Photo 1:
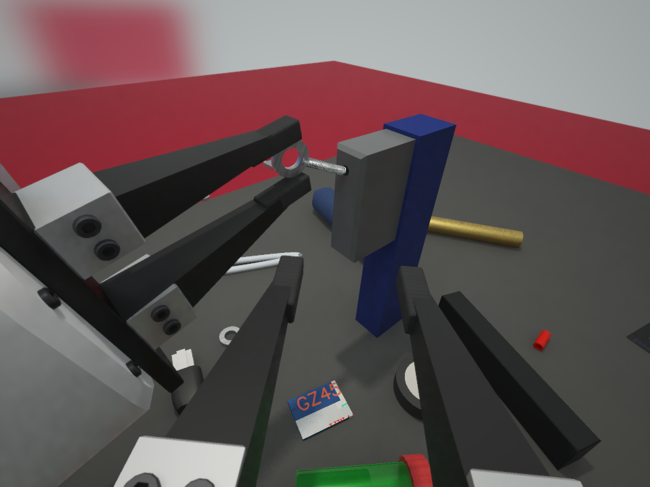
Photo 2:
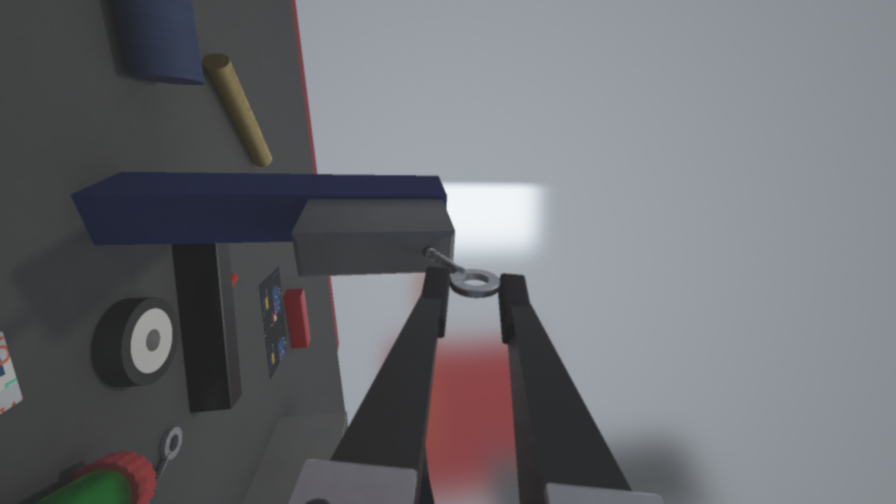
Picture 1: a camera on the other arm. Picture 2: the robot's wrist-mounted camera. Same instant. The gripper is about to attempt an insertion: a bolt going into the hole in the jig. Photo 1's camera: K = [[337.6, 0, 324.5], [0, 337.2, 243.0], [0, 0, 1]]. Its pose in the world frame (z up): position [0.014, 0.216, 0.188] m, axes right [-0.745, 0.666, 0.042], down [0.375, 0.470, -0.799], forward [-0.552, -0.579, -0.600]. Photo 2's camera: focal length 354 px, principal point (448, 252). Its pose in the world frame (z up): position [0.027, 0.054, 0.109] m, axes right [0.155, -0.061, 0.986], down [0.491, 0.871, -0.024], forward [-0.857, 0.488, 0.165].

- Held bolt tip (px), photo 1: (343, 170)
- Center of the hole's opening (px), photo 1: (345, 170)
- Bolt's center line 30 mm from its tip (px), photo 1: (287, 157)
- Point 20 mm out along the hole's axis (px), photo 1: (310, 182)
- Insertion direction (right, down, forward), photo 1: [0.75, -0.37, 0.54]
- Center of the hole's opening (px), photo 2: (428, 252)
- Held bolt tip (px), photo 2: (428, 252)
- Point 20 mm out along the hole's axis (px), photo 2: (435, 281)
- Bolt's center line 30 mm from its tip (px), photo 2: (477, 283)
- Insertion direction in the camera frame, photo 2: [-0.16, -0.48, 0.86]
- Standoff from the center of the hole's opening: 0.0009 m
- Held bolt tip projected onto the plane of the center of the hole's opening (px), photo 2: (428, 251)
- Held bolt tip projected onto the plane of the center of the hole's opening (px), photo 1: (344, 170)
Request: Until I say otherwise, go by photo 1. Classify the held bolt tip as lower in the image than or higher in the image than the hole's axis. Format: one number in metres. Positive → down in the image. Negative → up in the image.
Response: -0.0002
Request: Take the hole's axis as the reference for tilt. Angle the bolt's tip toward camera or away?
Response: toward
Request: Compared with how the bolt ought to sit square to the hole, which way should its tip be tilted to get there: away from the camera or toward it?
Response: Toward it
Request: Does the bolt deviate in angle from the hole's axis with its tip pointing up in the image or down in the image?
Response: Down
